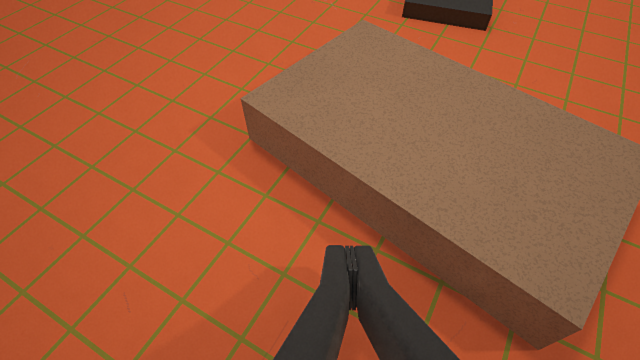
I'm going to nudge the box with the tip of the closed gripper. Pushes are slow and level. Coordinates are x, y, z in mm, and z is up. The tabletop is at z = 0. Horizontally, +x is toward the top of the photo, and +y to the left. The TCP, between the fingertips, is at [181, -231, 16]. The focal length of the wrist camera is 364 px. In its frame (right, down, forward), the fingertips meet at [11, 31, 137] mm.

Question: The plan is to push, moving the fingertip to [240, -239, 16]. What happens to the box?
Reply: It slides, and turns clockwise by about 20° (seen from above).
